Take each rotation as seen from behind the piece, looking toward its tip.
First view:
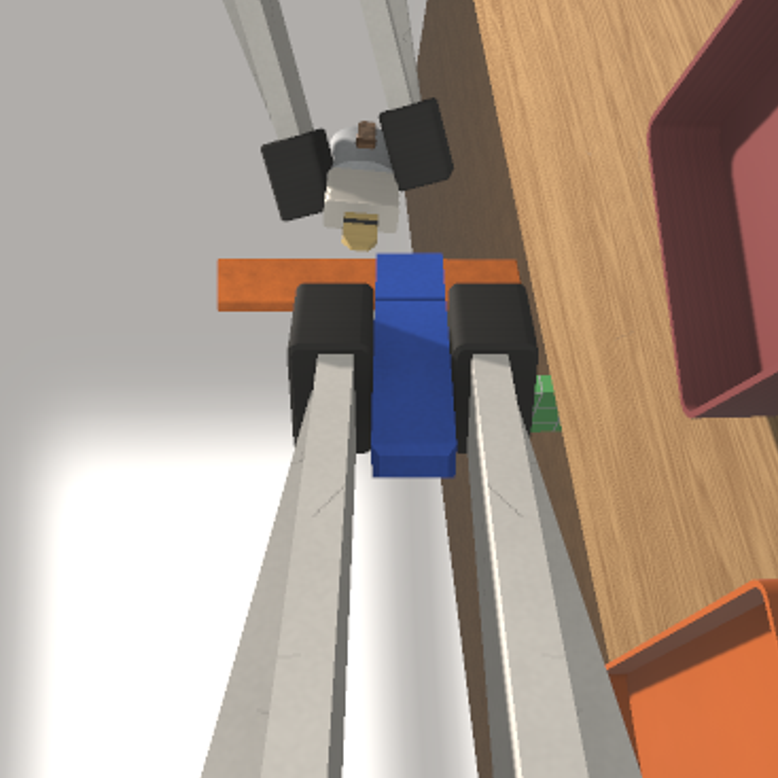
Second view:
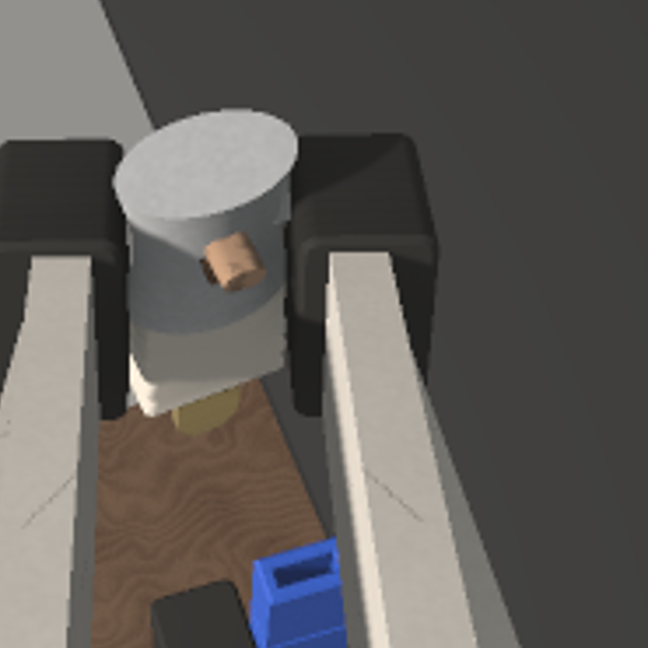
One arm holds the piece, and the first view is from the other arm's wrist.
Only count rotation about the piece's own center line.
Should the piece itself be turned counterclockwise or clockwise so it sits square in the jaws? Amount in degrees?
clockwise, 22°
